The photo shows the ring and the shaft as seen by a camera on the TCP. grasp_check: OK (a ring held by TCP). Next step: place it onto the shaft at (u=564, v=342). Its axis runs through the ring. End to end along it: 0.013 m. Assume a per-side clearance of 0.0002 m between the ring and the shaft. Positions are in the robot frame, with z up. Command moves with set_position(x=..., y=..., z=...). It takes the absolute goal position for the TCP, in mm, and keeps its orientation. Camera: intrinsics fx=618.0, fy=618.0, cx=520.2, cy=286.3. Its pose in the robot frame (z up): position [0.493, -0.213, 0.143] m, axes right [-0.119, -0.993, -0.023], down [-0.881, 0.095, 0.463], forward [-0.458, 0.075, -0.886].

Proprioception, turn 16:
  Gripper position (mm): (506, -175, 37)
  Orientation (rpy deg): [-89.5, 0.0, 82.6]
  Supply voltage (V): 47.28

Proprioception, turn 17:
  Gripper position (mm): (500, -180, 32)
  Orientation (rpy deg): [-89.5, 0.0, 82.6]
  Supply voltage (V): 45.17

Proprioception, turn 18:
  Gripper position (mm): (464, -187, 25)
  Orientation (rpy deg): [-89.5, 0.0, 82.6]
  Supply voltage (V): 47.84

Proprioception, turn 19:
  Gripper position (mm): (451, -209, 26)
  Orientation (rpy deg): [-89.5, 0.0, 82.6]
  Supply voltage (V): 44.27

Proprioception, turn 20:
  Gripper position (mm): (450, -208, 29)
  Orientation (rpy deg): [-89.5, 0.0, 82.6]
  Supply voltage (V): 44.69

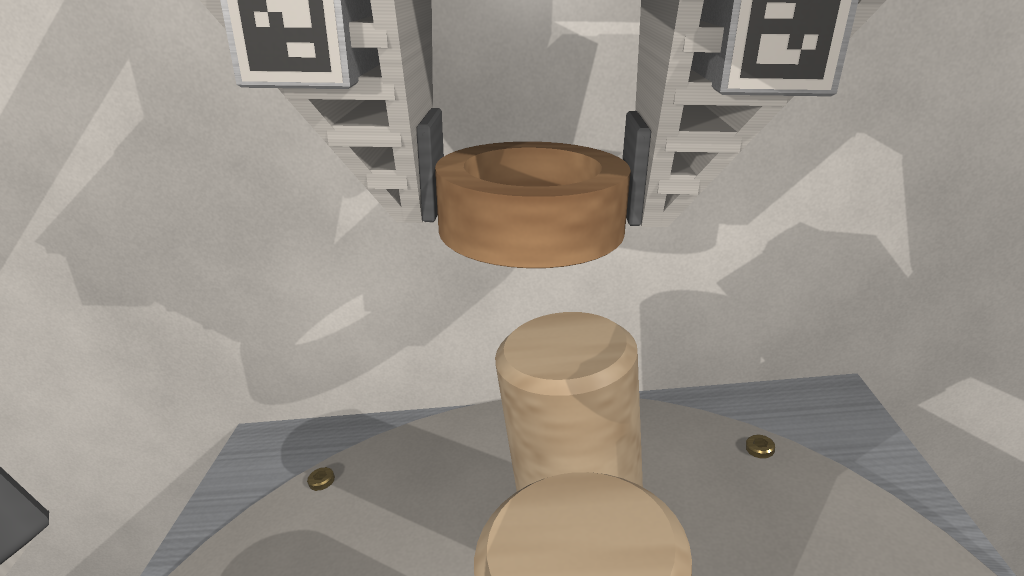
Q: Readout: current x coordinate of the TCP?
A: 450 mm
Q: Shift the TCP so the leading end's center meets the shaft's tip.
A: set_position(x=436, y=-212, z=49)
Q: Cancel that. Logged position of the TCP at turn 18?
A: (464, -187, 25)
